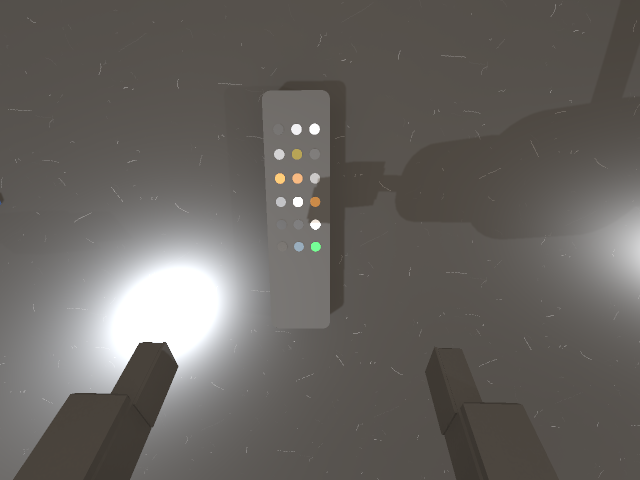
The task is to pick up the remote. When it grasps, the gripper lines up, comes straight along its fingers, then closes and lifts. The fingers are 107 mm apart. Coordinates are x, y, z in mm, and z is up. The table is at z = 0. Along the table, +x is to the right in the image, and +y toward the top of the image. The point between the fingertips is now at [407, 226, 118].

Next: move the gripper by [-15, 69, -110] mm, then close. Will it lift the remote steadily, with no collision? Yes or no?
Yes

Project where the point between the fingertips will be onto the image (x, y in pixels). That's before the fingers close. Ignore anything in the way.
[290, 182]
